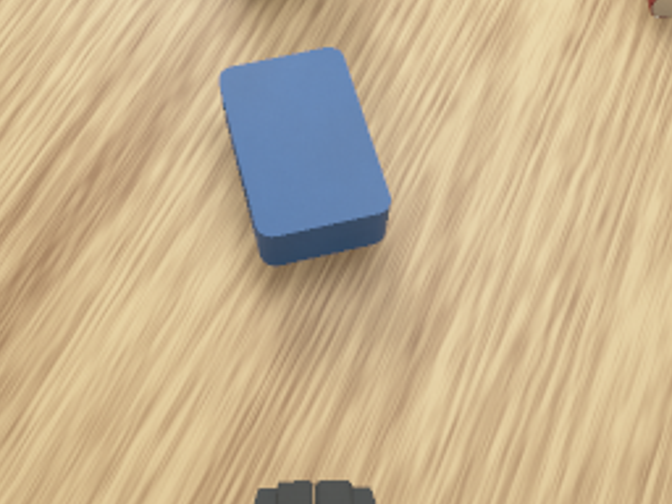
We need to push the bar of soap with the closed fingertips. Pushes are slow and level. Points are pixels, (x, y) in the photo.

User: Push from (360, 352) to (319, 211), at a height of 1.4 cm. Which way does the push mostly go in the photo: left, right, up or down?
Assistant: up

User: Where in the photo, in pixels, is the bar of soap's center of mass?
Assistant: (302, 155)

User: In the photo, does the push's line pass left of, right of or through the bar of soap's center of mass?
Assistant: Through it

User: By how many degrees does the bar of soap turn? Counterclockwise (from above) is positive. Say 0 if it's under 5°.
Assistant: 0
